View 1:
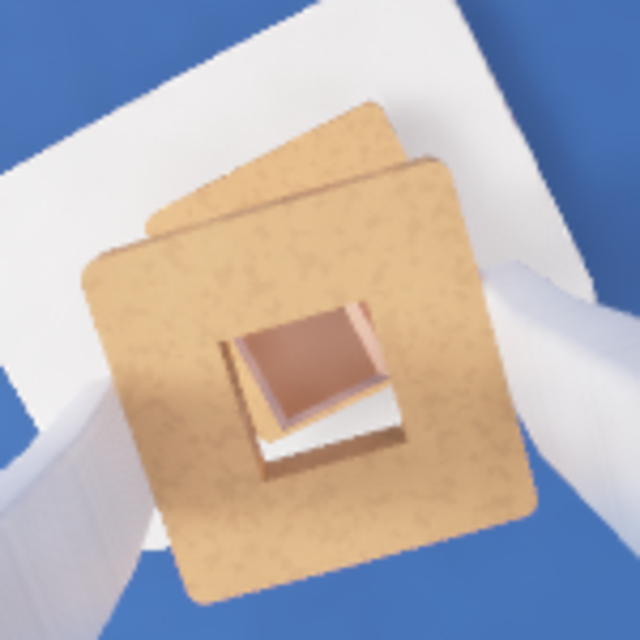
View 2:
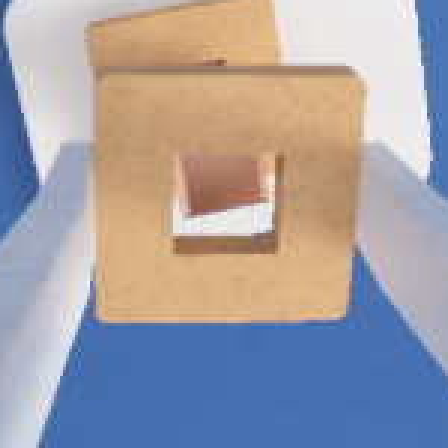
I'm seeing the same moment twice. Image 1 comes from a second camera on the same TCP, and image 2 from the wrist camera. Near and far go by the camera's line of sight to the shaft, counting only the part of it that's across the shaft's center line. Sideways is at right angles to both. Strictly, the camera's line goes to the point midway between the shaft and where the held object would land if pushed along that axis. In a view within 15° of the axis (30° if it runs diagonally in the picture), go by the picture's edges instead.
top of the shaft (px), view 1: (308, 351)
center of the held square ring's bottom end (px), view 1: (313, 375)
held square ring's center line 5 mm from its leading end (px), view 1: (313, 386)
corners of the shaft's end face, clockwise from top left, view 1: (237, 329), (331, 282), (379, 373), (286, 419)
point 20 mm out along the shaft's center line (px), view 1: (302, 398)
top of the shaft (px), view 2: (220, 172)
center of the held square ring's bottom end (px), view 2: (223, 188)
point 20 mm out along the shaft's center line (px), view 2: (236, 216)
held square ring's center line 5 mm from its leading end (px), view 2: (226, 199)
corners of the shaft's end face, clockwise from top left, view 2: (177, 145), (251, 131), (262, 199), (190, 213)
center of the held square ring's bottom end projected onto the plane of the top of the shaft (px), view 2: (216, 169)
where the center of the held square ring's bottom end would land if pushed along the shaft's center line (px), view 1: (316, 355)
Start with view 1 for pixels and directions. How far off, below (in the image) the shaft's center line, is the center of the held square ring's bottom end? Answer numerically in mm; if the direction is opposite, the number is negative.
0.4
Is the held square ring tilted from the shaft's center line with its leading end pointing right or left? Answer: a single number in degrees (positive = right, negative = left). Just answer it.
-2
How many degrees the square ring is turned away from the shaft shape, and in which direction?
11° clockwise
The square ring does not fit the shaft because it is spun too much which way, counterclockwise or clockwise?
clockwise
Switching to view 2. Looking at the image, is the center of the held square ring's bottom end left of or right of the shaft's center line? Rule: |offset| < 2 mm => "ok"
ok
